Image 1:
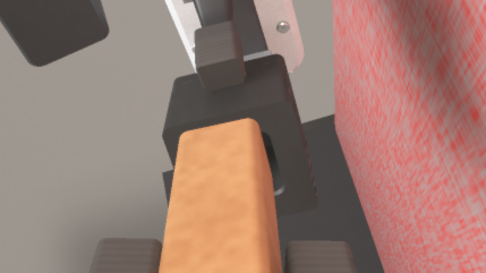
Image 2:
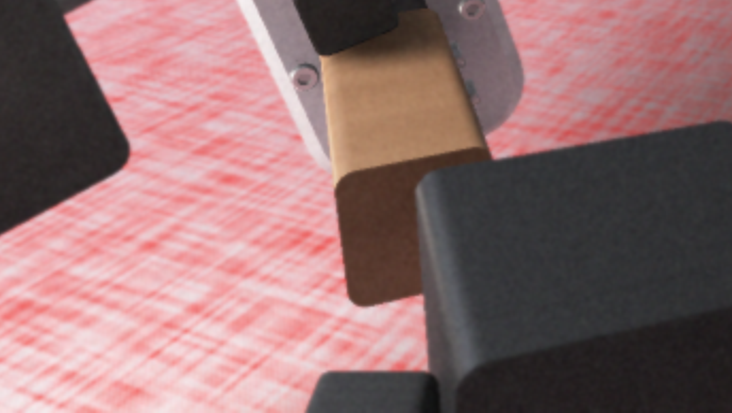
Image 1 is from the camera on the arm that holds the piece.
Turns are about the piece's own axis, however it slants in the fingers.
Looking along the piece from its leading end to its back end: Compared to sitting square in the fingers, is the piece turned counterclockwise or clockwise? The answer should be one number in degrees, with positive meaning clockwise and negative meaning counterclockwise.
+15
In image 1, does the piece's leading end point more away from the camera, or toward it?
away
